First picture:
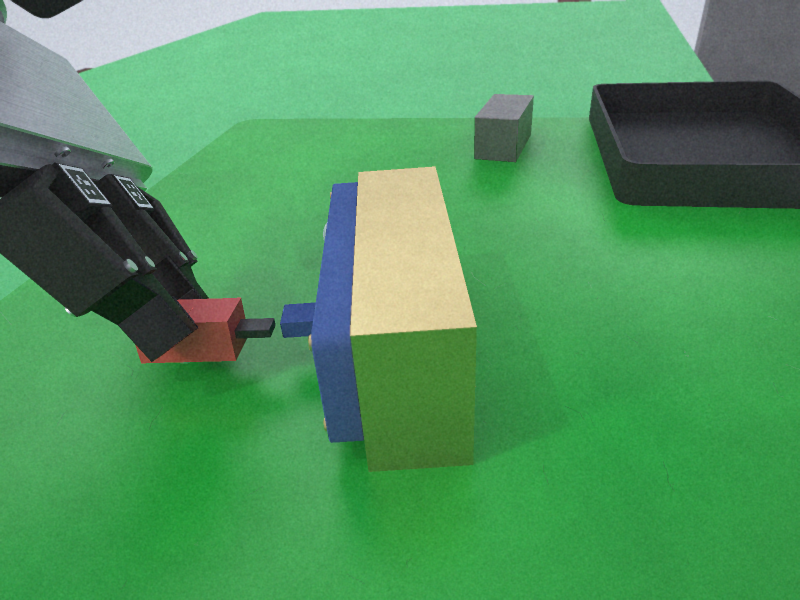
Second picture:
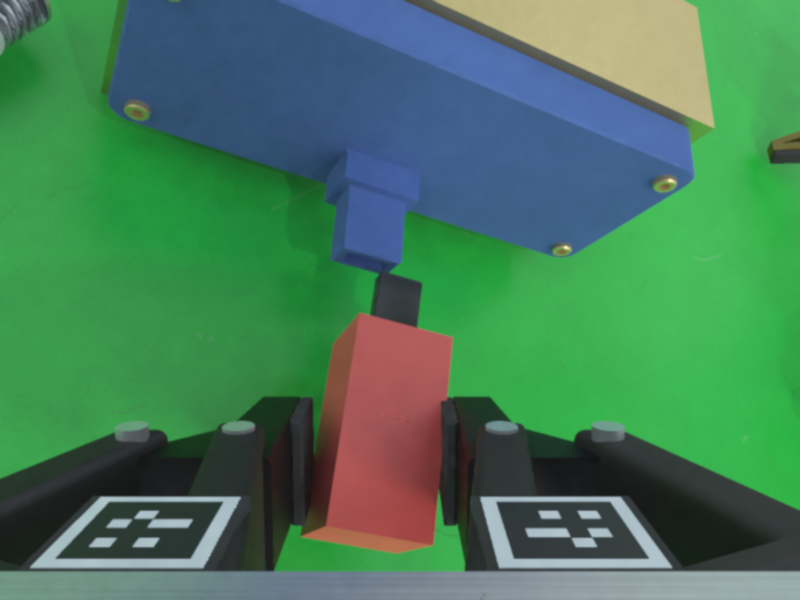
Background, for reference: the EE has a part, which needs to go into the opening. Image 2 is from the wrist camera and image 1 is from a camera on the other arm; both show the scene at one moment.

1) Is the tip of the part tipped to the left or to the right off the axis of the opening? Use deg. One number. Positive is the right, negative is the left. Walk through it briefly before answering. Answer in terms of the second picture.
Tip at x=399, y=280
30 mm back along its center line: x=379, y=426
If it were straight, that would be at x=389, y=428
The difference has a component of 10.0 px to the left
At about 5.54 px/mm, that's 10.0 / 5.54 = 1.8 mm
Its tail end leans asin(1.8 / 30) = 3° that way, so its tip points to the right
Answer: 3

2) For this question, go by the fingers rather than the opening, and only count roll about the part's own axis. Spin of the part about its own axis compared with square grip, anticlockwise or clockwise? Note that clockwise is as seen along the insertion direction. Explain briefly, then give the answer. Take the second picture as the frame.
Across its tip, its midline runs from x=379, y=274 to x=418, y=285
Square in the fingers, that would run from x=377, y=277 to x=420, y=282
So it's rolled about 21° clockwise
Answer: Clockwise

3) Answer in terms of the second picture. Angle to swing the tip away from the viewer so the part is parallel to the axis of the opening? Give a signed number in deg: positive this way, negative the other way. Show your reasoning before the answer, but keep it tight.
If it were straight, the part would be seen about 64° from end-on
It's seen about 62° from end-on
Its tail end leans 64 - 62 = 2° toward the viewer, so its tip points away from the viewer
Answer: -2

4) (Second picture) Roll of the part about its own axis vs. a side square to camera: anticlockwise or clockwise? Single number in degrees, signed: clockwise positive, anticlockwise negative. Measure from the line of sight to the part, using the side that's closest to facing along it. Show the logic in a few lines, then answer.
Across its tip, its midline runs from x=379, y=274 to x=418, y=285
Square to the camera, that would run from x=377, y=277 to x=420, y=282
So it's rolled about 17° clockwise
Answer: 17
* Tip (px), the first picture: x=272, y=327
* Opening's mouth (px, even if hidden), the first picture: x=283, y=321
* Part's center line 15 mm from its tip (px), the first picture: x=233, y=328
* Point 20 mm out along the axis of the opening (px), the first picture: x=232, y=324
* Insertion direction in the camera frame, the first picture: [1.00, -0.07, -0.01]
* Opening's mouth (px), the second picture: x=365, y=262
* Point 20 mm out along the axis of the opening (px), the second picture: x=357, y=357
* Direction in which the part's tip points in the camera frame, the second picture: [0.12, -0.89, 0.44]
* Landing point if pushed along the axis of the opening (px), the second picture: x=399, y=266
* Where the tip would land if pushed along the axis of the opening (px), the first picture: x=280, y=327
